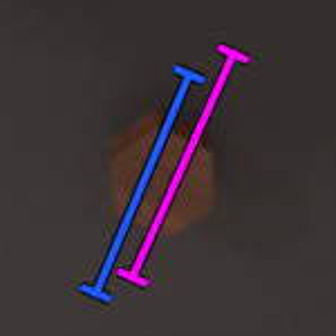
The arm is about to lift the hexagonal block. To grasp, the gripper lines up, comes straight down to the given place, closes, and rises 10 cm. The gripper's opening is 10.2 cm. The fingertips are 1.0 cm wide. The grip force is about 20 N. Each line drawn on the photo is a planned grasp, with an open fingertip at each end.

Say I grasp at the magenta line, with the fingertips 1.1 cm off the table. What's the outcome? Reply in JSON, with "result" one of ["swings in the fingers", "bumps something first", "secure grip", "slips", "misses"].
{"result": "secure grip"}
